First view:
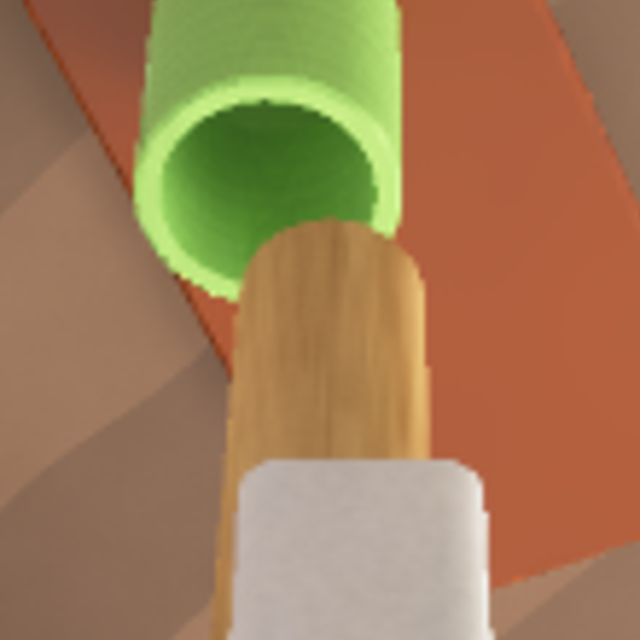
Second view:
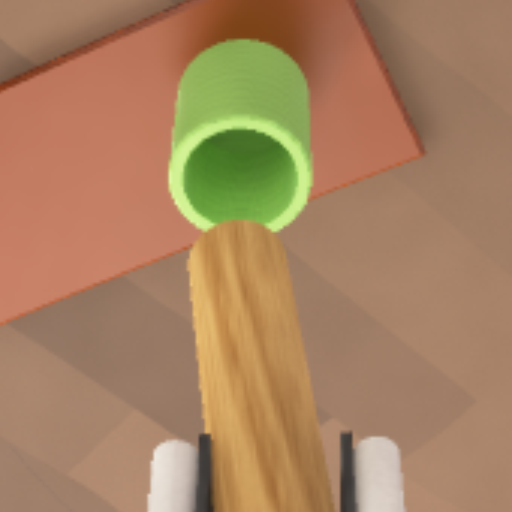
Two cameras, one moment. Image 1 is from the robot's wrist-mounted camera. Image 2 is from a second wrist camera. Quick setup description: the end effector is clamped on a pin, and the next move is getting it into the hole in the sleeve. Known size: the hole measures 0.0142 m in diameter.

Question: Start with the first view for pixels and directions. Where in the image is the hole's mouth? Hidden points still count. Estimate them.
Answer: (268, 194)
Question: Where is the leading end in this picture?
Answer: (331, 302)
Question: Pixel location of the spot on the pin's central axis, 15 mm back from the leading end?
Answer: (327, 422)
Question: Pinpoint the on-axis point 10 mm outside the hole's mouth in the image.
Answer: (264, 277)
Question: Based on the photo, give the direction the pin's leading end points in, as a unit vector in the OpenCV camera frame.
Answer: [0.01, -0.56, 0.83]
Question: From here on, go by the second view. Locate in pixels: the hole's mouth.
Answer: (240, 179)
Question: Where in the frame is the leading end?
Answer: (237, 262)
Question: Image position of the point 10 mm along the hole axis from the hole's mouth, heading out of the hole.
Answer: (238, 220)
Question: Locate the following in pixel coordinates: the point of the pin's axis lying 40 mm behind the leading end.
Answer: (268, 471)
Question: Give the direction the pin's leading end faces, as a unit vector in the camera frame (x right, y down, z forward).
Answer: [-0.09, -0.62, 0.78]
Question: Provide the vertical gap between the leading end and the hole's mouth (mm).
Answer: 13 mm
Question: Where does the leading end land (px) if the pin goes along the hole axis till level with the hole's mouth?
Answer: (239, 209)
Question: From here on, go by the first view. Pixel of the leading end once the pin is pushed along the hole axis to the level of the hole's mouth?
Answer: (332, 197)
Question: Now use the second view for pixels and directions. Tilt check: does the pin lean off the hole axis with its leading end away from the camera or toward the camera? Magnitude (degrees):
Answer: away, 1°
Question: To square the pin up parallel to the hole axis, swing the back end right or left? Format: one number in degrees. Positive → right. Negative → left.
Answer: -5
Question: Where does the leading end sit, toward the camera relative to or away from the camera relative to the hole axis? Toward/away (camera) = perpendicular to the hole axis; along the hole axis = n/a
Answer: away
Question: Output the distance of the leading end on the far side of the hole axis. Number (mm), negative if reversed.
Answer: 4
